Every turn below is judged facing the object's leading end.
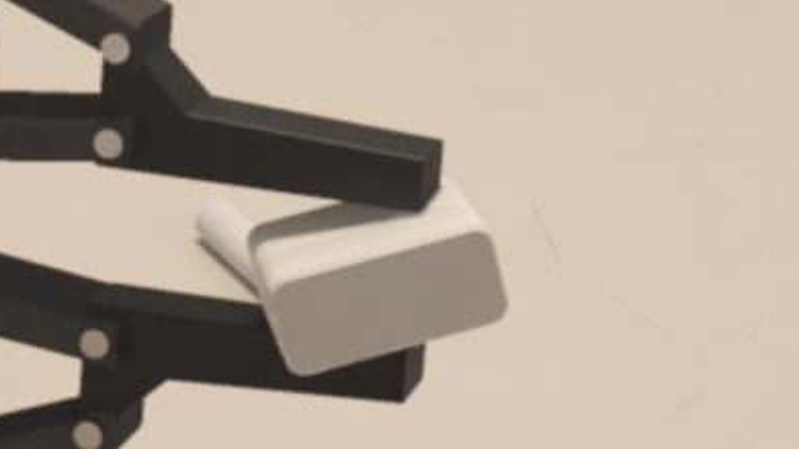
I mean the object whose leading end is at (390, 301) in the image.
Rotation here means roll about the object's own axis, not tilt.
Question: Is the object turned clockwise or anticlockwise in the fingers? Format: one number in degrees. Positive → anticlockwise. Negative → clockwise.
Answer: 18
